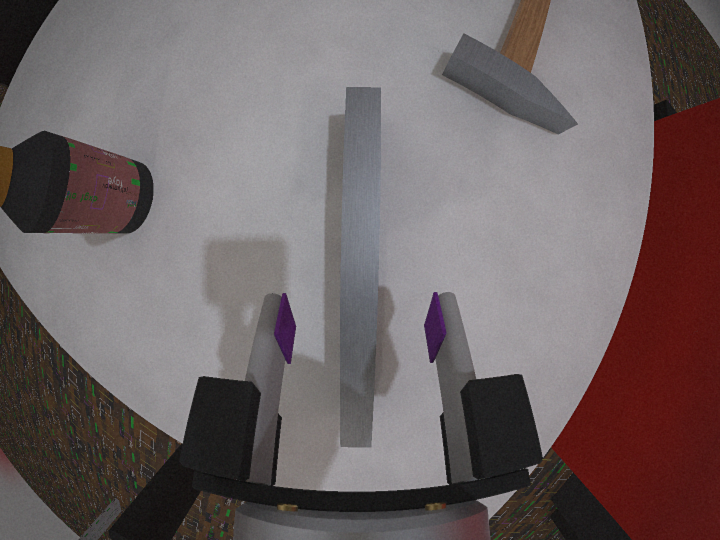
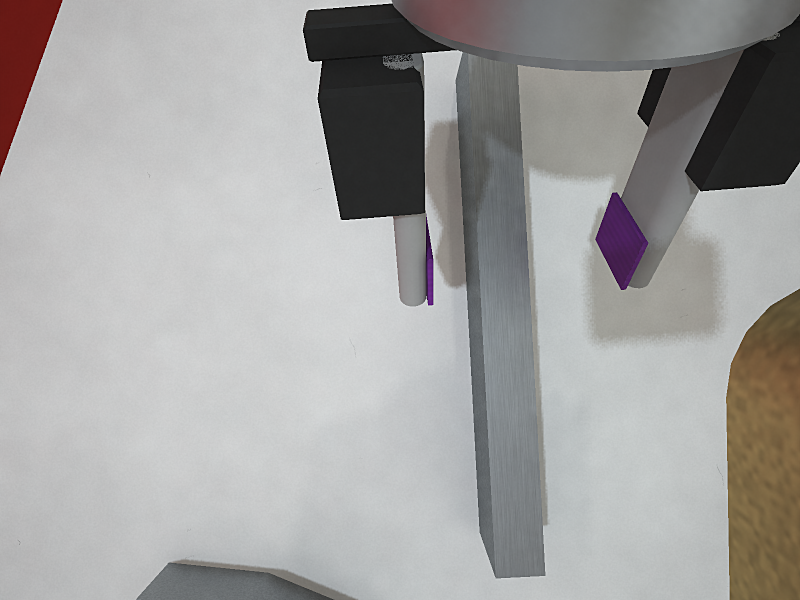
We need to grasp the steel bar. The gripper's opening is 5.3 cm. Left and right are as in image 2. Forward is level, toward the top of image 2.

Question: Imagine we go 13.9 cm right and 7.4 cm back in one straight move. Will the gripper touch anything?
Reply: Yes.
